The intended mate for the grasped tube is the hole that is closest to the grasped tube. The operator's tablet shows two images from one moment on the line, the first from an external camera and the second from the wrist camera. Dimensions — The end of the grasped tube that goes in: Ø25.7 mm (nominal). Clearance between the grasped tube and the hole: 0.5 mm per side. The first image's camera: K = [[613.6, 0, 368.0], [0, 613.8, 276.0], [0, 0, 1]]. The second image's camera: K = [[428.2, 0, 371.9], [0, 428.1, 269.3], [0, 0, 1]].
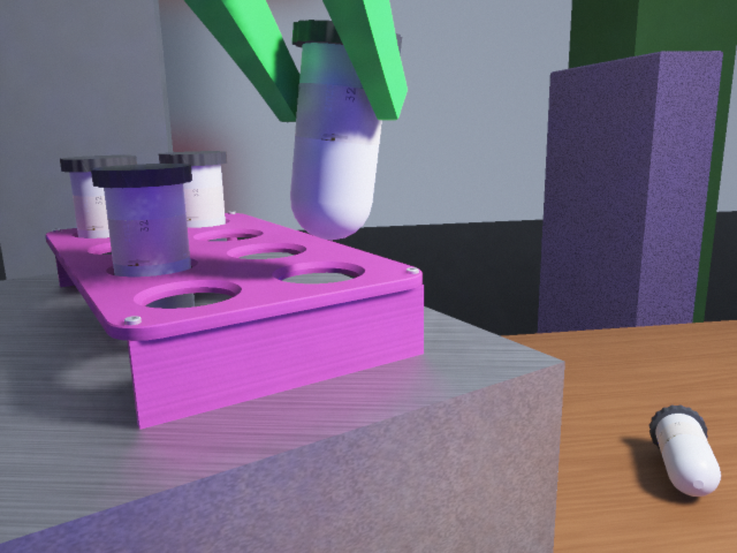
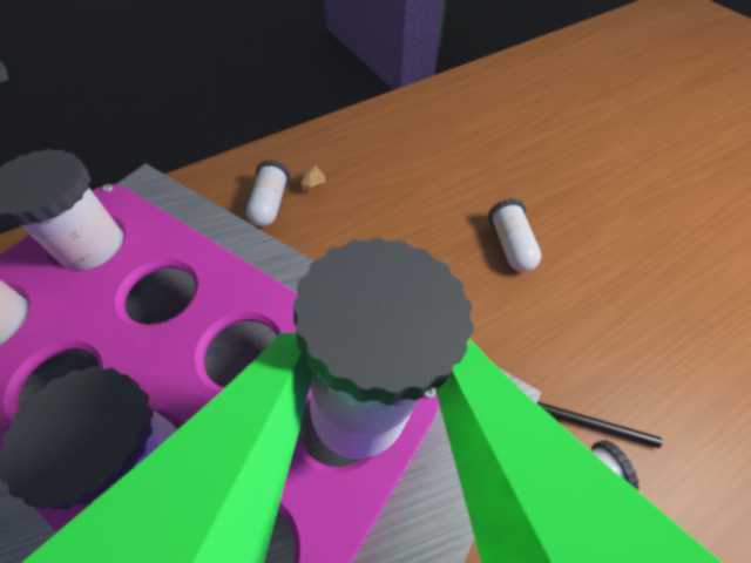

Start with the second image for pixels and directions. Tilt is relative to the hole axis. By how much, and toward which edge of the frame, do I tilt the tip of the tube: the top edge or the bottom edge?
3.5° toward the top edge

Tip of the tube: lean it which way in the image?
Right

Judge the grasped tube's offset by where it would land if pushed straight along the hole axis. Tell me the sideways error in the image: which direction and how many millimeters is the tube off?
Right, 5.6 mm

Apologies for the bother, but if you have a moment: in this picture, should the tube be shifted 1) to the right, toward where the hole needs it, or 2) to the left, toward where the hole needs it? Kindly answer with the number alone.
2

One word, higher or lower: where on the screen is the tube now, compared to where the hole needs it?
lower
